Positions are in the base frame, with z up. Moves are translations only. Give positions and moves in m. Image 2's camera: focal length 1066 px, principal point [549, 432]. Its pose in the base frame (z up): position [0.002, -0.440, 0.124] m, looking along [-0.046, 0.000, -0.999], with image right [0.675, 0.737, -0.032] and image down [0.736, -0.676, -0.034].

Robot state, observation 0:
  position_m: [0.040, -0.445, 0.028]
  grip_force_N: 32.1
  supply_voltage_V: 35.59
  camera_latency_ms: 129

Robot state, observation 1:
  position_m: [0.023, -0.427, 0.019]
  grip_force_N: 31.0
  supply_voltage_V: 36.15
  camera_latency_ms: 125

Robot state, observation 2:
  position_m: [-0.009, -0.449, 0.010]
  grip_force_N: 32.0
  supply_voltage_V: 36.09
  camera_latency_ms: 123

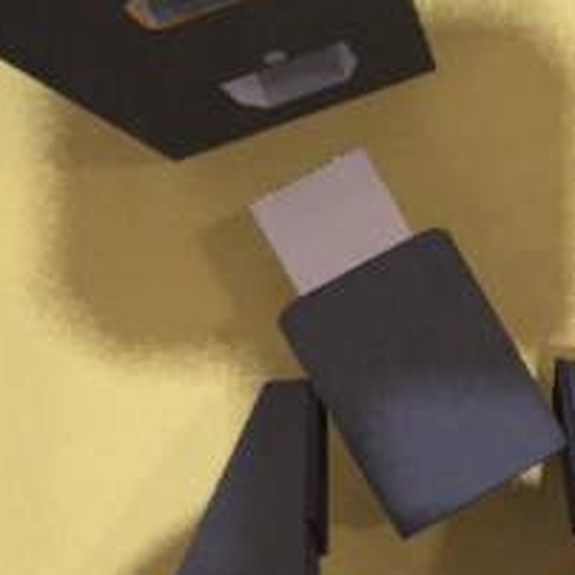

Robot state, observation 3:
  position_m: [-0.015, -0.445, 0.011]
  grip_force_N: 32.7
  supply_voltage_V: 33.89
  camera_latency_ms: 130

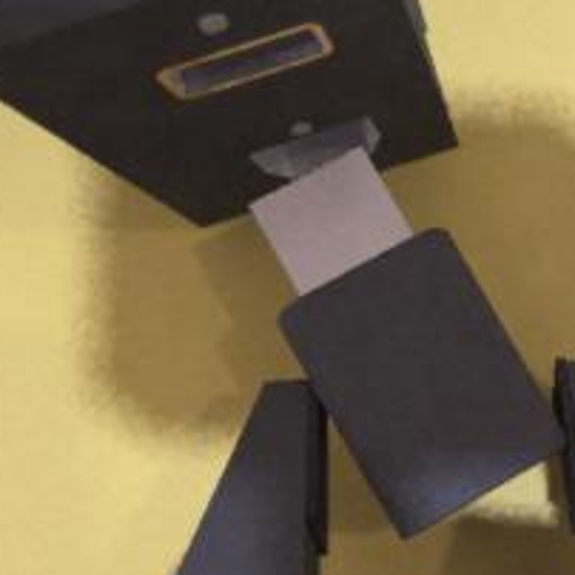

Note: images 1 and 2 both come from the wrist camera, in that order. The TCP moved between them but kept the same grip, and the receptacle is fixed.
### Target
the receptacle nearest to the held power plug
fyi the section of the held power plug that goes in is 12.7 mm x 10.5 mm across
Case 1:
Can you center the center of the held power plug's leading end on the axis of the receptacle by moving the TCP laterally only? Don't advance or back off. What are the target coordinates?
[-0.014, -0.443, 0.010]
